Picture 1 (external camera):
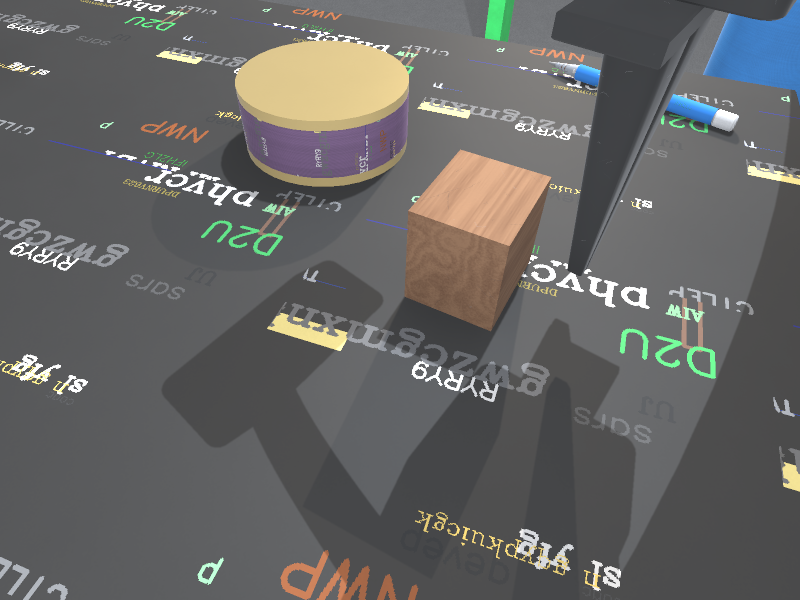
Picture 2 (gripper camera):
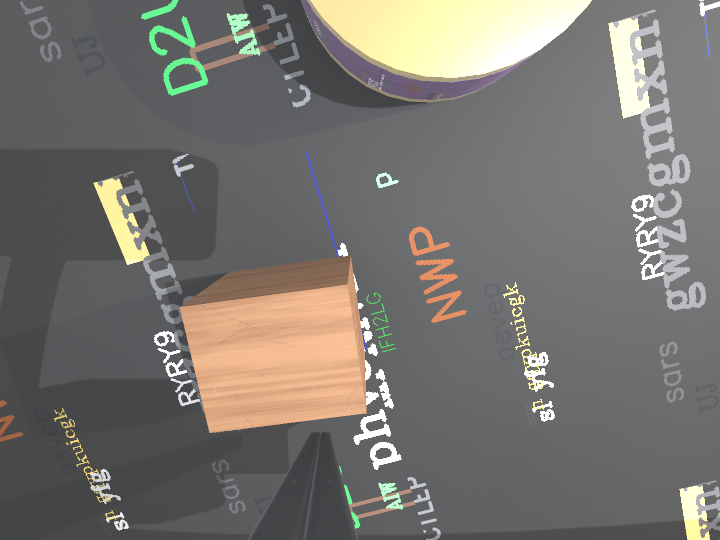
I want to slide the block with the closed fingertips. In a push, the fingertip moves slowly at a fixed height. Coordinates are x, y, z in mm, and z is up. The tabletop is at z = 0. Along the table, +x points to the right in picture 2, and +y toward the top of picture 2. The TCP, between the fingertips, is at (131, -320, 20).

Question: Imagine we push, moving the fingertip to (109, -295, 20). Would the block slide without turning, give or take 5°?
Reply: No

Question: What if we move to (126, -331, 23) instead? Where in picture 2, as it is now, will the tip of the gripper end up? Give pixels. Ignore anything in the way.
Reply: (305, 471)

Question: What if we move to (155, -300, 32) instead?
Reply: (396, 401)

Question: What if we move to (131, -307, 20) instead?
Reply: (319, 401)

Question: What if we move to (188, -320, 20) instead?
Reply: (487, 436)
